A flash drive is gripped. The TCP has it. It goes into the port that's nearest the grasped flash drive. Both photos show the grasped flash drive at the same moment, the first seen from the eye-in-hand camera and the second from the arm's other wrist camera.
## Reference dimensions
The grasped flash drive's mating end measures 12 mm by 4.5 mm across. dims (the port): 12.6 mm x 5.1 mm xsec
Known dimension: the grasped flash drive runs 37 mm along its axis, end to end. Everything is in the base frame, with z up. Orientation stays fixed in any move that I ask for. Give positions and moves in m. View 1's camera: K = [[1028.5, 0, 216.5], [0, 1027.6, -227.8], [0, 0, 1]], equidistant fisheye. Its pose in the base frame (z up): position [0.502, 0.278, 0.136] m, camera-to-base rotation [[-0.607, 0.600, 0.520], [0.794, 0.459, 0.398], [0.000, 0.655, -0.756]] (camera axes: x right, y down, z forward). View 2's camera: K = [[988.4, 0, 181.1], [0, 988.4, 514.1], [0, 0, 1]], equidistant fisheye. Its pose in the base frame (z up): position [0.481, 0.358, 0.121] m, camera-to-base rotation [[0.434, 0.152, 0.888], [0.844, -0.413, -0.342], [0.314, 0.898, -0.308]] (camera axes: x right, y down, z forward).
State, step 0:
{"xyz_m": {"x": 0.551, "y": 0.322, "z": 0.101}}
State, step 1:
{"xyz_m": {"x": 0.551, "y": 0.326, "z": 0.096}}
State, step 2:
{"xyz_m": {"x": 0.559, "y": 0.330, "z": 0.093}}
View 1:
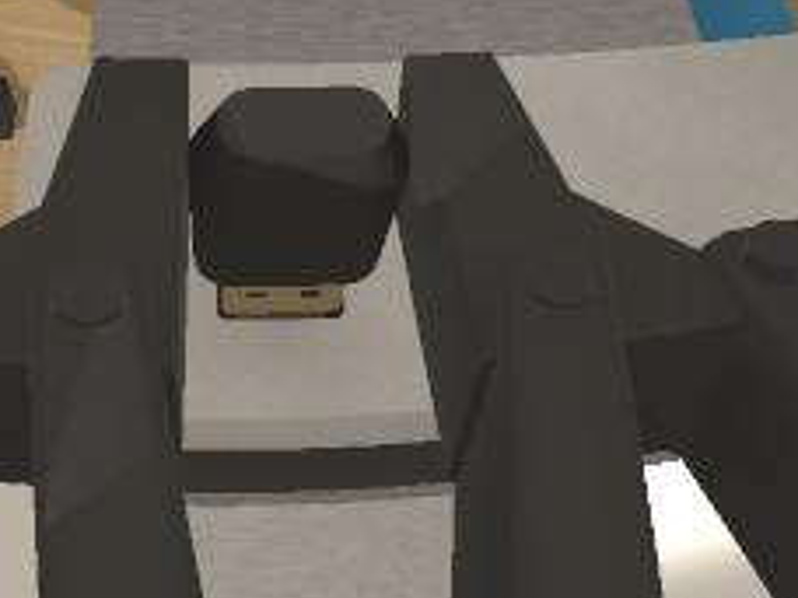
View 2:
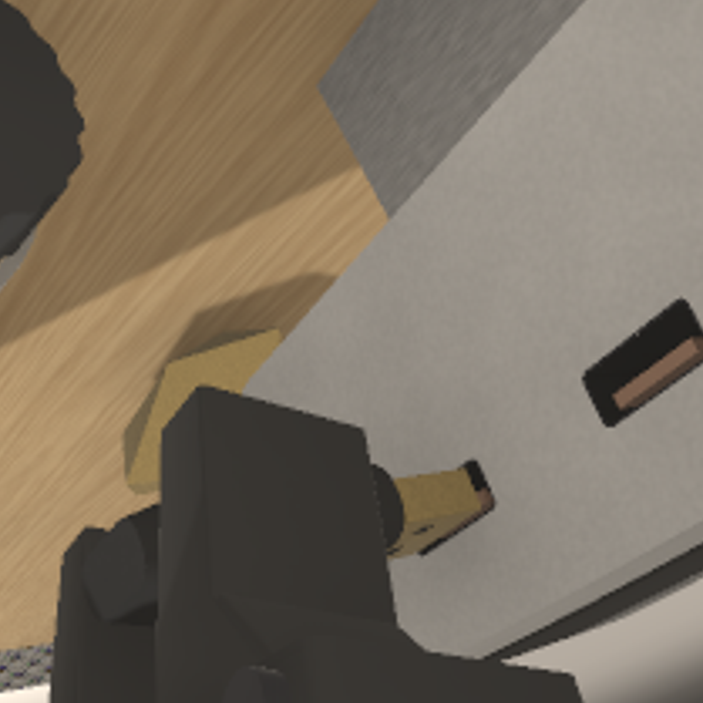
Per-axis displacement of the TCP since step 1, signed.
{"x": 0.008, "y": 0.004, "z": -0.003}
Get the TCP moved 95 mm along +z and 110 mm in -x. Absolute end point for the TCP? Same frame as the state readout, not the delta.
{"x": 0.449, "y": 0.330, "z": 0.188}
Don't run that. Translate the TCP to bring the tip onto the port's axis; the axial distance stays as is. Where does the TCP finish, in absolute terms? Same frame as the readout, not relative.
{"x": 0.559, "y": 0.330, "z": 0.093}
